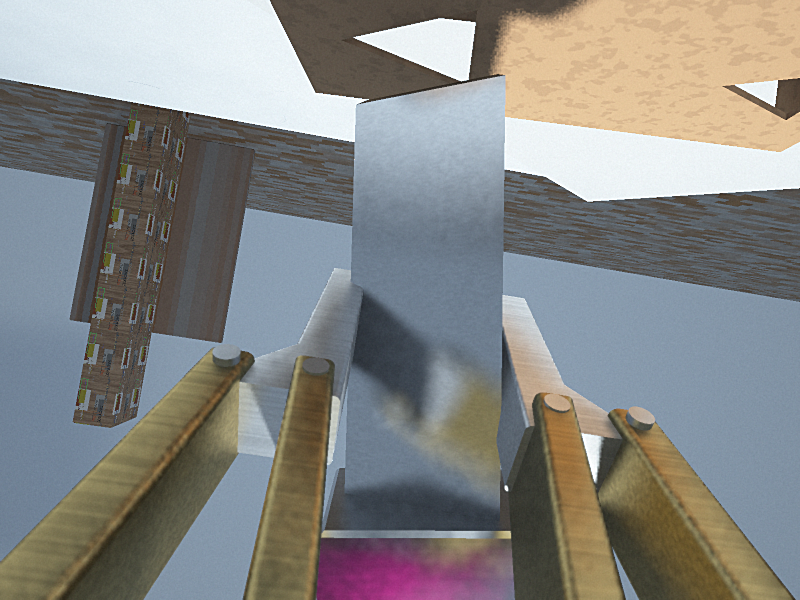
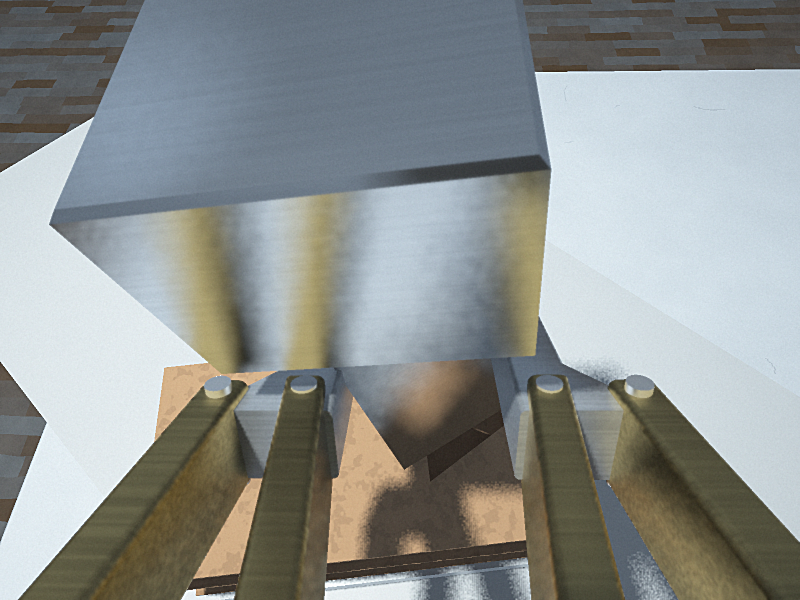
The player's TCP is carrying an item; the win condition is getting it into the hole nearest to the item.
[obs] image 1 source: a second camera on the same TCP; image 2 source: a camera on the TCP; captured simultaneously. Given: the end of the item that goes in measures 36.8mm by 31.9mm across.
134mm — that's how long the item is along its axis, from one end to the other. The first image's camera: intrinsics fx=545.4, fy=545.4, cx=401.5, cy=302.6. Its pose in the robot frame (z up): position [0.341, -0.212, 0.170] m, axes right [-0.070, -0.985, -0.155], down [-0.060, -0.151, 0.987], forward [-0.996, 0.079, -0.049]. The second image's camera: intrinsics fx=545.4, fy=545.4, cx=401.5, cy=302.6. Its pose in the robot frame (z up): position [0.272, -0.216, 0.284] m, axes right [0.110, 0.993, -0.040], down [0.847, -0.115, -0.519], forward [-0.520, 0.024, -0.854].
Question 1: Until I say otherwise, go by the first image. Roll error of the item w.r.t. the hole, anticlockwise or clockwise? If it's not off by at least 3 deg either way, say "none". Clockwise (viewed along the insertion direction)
Clockwise

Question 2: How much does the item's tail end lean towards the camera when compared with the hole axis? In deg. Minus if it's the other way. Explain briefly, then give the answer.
If it were straight, the item would be seen about 67° from end-on
It's seen about 67° from end-on
Its tail end leans 67 - 67 = 0°
Answer: 0

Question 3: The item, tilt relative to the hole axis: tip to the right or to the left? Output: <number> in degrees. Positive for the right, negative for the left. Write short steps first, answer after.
Tip at [443, 103]
50 mm back along its center line: [439, 309]
If it were straight, that would be at [412, 307]
The difference has a component of 27.6 px to the right
At about 4.21 px/mm, that's 27.6 / 4.21 = 6.6 mm
Its tail end leans asin(6.6 / 50) = 8° that way, so its tip points to the left
Answer: -8
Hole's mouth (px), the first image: [427, 50]
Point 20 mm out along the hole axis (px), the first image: [414, 129]
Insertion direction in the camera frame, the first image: [0.15, -0.99, 0.05]
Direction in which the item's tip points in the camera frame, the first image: [0.02, -1.00, 0.06]
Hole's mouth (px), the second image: [454, 422]
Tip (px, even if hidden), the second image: [437, 411]
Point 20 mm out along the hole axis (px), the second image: [457, 401]
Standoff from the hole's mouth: 12.7 mm
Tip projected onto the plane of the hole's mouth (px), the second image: [437, 424]
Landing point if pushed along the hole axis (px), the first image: [451, 53]
